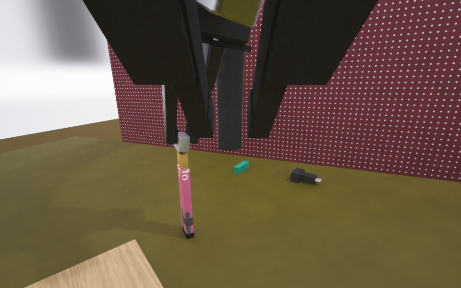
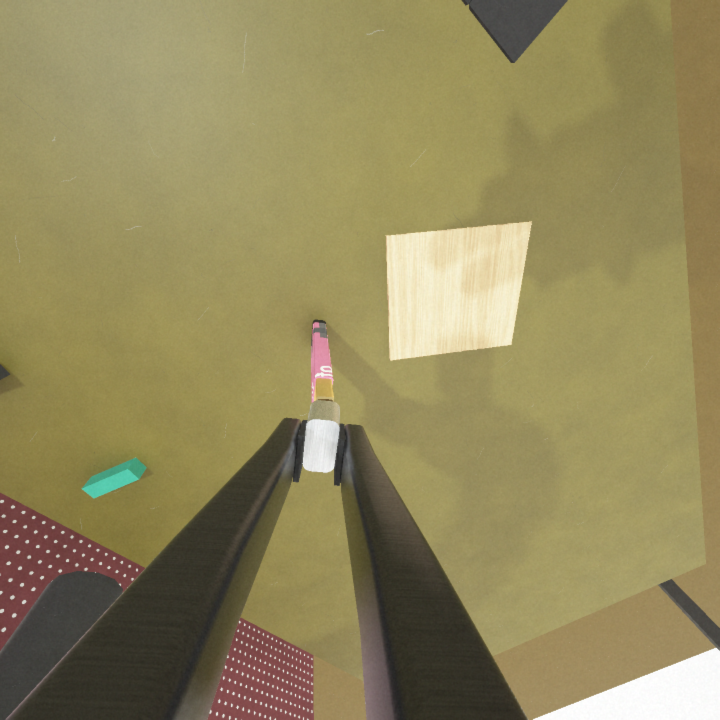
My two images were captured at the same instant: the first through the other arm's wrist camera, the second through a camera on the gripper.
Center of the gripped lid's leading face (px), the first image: (181, 148)
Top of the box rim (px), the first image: (182, 152)
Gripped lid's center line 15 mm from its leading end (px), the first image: (181, 135)
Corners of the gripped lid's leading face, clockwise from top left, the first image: (172, 145), (184, 144), (190, 151), (178, 152)
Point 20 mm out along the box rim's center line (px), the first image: (180, 135)
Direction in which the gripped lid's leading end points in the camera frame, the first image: [-0.12, 0.95, 0.28]
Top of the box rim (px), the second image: (323, 415)
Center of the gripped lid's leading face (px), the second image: (323, 425)
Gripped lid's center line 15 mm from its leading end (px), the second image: (320, 445)
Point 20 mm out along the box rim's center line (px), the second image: (325, 444)
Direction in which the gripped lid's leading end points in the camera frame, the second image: [-0.03, -0.38, 0.93]
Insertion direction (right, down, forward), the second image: [-0.13, -0.45, 0.89]
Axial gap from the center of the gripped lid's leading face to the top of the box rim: 4.0 mm
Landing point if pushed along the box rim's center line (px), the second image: (322, 419)
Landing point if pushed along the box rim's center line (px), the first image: (181, 151)
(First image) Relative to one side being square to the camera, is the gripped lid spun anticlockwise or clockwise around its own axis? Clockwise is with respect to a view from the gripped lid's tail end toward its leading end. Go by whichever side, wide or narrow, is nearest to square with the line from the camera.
Anticlockwise
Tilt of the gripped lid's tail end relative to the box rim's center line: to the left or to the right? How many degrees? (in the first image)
Right, 7°
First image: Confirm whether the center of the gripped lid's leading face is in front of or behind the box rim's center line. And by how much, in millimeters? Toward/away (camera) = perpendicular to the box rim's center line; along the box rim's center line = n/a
Behind, 2.4 mm
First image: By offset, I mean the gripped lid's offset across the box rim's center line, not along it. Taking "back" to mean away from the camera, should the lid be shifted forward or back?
forward
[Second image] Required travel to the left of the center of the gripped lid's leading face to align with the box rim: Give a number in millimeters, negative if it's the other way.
-0.3
